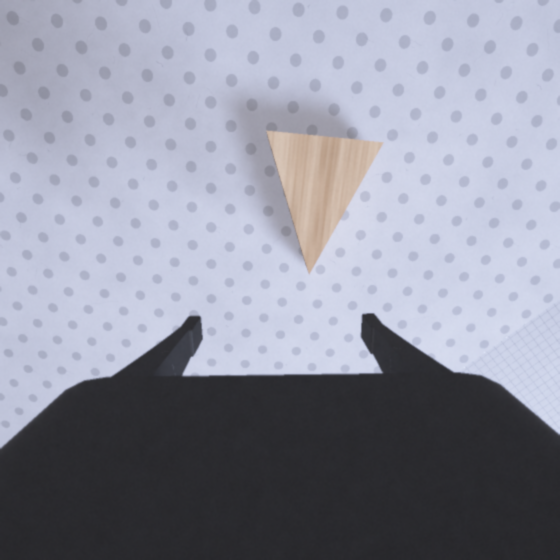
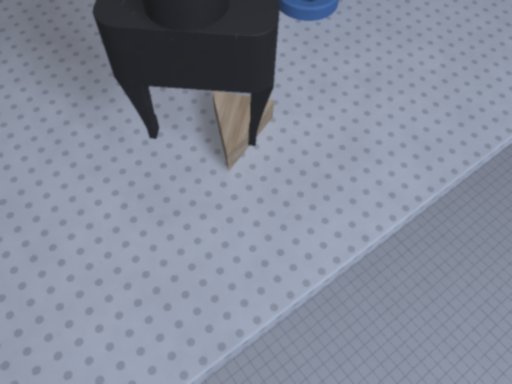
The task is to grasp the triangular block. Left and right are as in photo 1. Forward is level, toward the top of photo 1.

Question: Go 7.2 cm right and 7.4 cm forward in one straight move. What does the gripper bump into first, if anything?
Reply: Nothing
